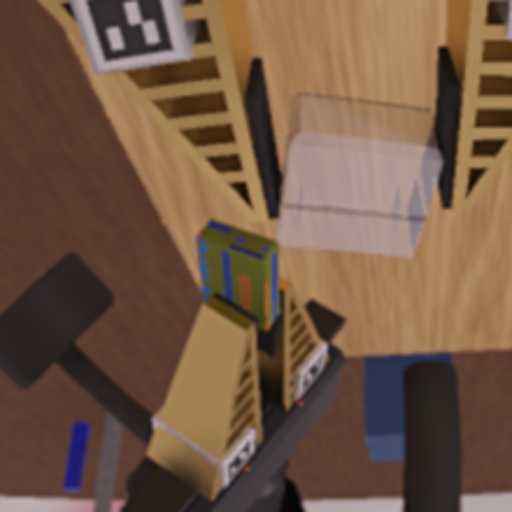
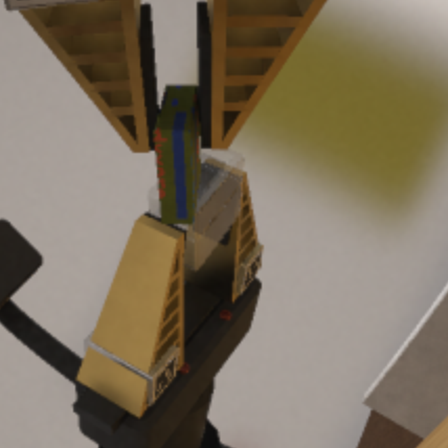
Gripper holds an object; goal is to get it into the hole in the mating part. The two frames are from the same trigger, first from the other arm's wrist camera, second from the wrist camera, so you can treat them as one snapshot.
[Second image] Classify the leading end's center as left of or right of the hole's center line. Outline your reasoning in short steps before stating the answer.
Leading end at (182, 198), hole at (196, 173)
Gap along the axis ≈ 17.9 mm
Pushed straight in, it lands at (183, 240)
Its miss has a component of 14.8 px left
Scale that way ≈ 3.34 px/mm
Offset = 14.8 / 3.34 = 4.4 mm
Answer: left

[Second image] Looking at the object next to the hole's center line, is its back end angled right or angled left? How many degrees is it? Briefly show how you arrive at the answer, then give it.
Leading end at (182, 198)
20 mm back along its center line: (178, 135)
If it were straight, that would be at (179, 141)
The difference has a component of 0.8 px left
At about 4.2 px/mm, that's 0.8 / 4.2 = 0.2 mm
Its back end leans asin(0.2 / 20) = 1° that way, so its leading end points right
Answer: left, 1°

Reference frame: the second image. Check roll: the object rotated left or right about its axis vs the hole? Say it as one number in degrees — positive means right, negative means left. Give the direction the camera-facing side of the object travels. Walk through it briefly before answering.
Across its leading end, its midline runs from (169, 197) to (195, 198)
Matched to the hole, that would run from (171, 193) to (193, 202)
So it's rolled about 26° right
Answer: 26

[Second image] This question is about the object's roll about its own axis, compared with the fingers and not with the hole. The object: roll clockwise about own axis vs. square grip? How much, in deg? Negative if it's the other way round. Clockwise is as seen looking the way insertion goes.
7

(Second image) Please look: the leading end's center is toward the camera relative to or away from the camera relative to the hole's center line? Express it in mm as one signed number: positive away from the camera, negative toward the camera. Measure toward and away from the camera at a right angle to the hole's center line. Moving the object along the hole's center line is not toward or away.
-27.2

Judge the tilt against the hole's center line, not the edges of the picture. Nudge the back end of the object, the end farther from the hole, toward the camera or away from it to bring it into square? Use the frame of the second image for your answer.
Toward the camera

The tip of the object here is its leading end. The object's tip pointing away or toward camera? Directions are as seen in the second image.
toward

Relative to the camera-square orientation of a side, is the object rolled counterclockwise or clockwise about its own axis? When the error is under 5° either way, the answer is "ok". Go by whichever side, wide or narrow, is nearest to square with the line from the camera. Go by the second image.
clockwise

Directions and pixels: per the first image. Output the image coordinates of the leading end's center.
(236, 236)

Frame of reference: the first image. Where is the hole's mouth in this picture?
(344, 224)

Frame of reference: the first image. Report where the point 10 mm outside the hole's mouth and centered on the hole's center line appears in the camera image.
(338, 253)

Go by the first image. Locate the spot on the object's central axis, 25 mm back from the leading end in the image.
(241, 302)

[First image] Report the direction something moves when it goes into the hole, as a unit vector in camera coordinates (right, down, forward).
[0.16, -0.55, -0.82]

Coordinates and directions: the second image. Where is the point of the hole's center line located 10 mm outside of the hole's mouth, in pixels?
(196, 149)

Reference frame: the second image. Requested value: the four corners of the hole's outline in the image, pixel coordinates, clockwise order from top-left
(202, 147), (226, 157), (190, 200), (165, 189)

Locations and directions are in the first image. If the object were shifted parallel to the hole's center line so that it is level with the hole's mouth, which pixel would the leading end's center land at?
(239, 184)

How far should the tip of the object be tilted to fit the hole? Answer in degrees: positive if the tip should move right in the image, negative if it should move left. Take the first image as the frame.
+5°

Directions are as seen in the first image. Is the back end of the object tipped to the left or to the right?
right
